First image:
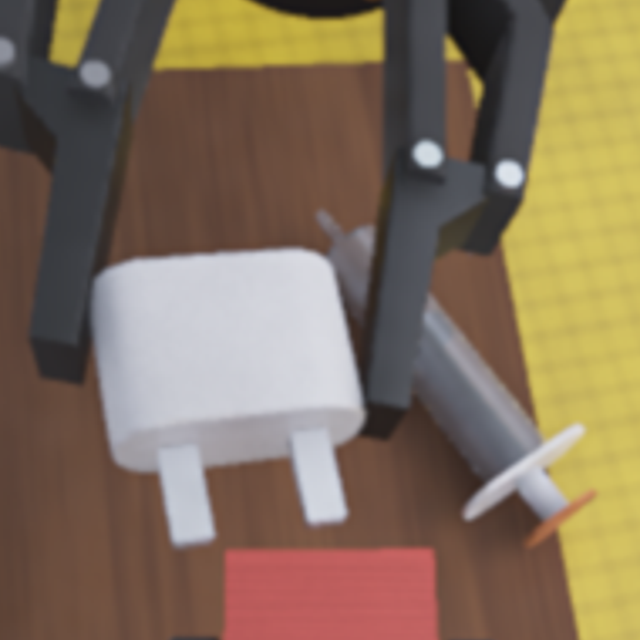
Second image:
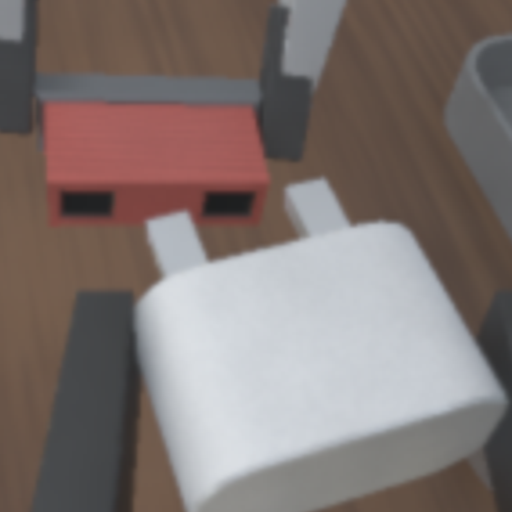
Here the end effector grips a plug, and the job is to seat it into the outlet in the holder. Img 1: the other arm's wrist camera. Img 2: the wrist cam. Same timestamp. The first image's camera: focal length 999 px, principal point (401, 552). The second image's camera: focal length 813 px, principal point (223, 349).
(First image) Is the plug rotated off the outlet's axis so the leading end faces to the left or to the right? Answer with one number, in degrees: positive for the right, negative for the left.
11

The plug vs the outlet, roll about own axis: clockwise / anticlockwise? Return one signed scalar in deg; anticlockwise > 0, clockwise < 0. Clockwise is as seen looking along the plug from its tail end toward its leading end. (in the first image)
8

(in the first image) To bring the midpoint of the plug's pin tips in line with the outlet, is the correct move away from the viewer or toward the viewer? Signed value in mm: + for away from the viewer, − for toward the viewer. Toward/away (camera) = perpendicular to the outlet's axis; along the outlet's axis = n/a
3

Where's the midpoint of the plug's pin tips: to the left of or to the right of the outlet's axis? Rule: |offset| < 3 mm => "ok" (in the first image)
left

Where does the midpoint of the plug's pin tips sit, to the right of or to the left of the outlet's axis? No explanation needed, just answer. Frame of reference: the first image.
left
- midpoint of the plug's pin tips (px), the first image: (261, 534)
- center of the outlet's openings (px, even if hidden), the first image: (329, 557)
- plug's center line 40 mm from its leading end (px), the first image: (218, 317)
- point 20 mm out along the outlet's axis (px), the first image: (328, 445)
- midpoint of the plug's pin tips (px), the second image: (235, 206)
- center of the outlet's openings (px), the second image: (158, 204)
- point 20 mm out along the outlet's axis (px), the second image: (171, 306)
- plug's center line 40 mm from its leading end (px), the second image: (336, 430)
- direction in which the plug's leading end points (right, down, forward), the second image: [-0.31, -0.81, 0.50]
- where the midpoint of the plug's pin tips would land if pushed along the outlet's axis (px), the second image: (232, 190)
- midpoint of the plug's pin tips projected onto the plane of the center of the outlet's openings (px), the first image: (261, 553)
